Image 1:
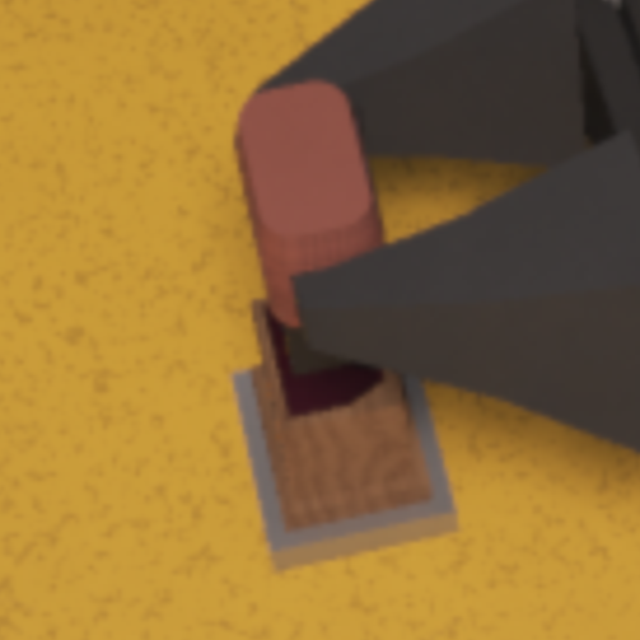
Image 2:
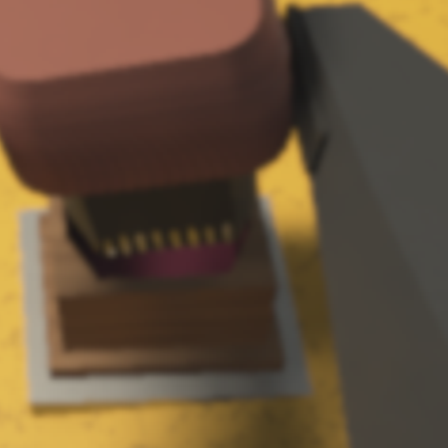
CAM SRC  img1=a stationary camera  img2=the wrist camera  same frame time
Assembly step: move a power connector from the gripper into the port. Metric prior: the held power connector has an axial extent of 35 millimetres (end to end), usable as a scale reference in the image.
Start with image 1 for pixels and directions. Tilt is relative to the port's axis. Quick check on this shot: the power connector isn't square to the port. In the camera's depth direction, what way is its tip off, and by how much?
Away from the camera, 7°
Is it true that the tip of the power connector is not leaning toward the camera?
Yes
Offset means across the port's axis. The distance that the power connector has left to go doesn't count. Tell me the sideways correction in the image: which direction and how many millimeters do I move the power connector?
Left, 2 mm
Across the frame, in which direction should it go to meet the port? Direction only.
left
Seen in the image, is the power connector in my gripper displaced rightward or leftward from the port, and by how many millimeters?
Rightward, 2 mm
